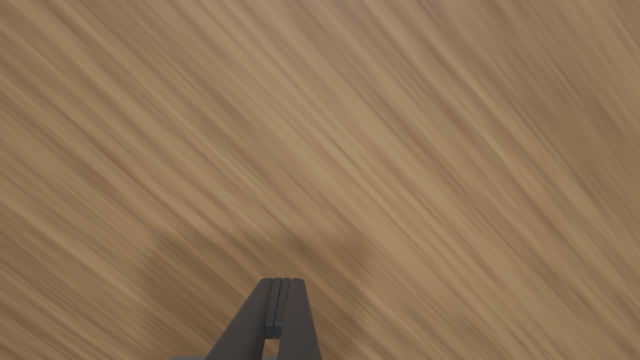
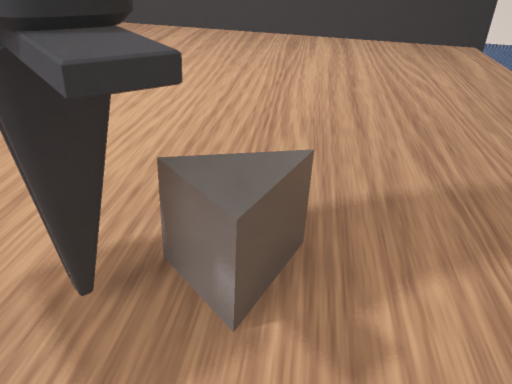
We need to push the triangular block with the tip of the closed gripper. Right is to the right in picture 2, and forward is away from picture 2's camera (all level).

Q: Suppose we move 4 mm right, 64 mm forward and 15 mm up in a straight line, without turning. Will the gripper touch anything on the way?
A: No.
